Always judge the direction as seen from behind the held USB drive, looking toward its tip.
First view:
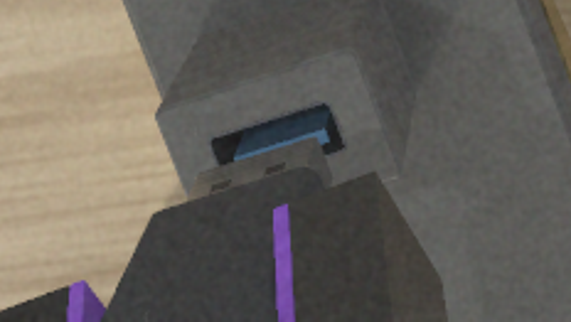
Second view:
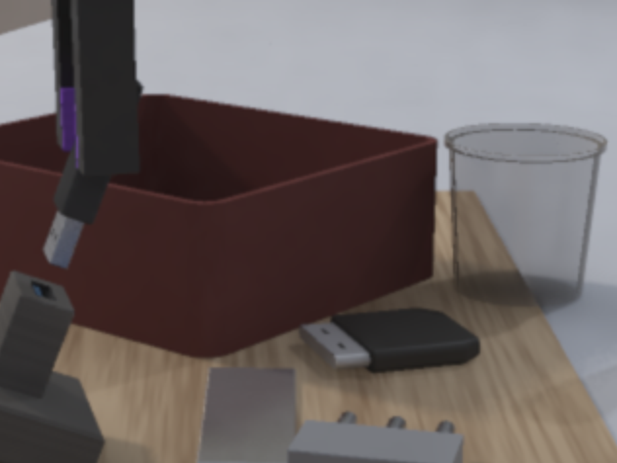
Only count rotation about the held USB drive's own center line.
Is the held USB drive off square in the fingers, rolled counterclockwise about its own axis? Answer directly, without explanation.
no
